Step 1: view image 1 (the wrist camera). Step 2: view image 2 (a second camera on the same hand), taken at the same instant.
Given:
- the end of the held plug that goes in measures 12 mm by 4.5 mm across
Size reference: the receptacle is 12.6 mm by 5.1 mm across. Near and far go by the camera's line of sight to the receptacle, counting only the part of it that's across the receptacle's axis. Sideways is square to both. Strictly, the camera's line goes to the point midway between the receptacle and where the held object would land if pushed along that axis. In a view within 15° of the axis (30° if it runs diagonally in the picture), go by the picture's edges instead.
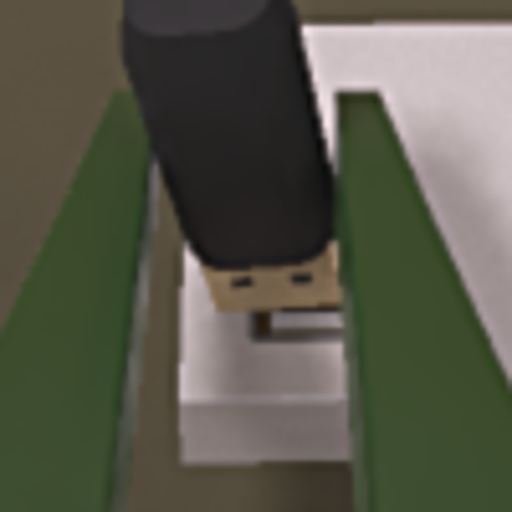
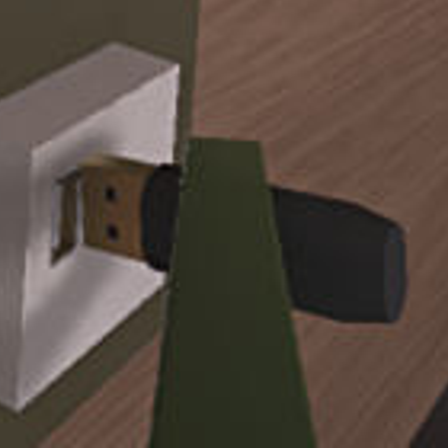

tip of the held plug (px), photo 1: [280, 283]
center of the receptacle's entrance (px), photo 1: [322, 305]
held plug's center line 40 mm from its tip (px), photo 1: [212, 43]
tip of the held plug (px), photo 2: [89, 198]
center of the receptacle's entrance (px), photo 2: [65, 215]
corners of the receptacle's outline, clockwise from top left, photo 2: [56, 181], [79, 166], [74, 247], [51, 264]
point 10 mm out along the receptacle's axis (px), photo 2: [119, 240]
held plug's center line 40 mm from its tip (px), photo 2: [340, 259]
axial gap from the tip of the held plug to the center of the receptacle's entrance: 4.1 mm
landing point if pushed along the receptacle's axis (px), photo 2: [68, 188]
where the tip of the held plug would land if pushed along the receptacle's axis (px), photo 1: [279, 303]
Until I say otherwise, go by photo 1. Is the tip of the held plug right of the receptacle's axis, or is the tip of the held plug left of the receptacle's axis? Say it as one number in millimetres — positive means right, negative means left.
-4.0
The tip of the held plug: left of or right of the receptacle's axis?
left
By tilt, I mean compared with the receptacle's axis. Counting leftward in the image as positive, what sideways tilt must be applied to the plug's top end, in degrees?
-9°
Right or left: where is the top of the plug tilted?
left
